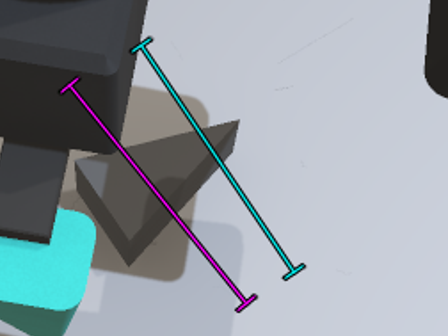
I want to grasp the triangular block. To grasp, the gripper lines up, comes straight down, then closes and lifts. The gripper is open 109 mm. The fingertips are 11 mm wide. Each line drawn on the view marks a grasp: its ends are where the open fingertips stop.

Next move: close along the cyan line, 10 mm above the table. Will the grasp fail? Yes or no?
No
